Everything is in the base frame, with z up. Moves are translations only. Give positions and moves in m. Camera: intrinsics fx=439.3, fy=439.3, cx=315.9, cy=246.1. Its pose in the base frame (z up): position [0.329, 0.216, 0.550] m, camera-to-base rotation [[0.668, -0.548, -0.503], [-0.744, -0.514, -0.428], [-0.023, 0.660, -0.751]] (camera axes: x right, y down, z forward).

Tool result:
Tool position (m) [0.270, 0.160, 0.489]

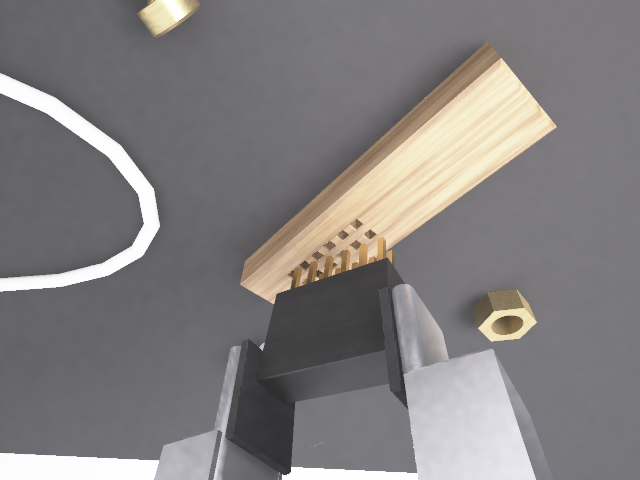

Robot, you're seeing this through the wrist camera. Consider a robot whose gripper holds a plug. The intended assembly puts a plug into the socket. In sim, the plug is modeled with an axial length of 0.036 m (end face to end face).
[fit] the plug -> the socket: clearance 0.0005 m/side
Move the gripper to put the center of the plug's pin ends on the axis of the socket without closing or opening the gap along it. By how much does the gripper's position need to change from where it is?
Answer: [-0.003, 0.001, 0.000]
